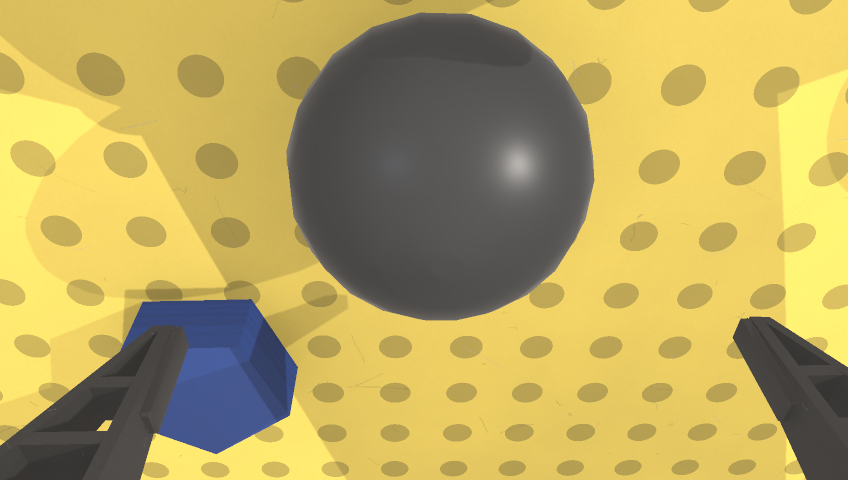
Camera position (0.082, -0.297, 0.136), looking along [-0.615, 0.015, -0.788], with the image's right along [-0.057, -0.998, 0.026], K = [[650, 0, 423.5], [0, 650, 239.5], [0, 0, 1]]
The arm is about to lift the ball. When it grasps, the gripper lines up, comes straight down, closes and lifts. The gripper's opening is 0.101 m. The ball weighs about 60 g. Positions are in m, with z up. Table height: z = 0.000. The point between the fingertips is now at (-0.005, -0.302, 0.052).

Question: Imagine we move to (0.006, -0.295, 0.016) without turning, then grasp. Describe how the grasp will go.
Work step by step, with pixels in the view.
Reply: Open fingertips: (182, 182) and (647, 178)
Their height above the table: 0.016 m
Way in: clear.
The fingers overlap it by 0.040 m from their tips.
Width at the pads: 0.054 m
Once gripped, the pads press on it about 20° from head-on.
Weight: about 60 g
Center of mass: (439, 170), 0.010 m horizontally from the middle of where it's gripped
The pads can hold that.
Answer: It's held firmly, and lifts cleanly.

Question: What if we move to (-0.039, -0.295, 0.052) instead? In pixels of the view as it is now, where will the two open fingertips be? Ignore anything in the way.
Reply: (200, 447) and (667, 438)

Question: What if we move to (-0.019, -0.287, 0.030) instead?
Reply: (165, 312) and (617, 305)
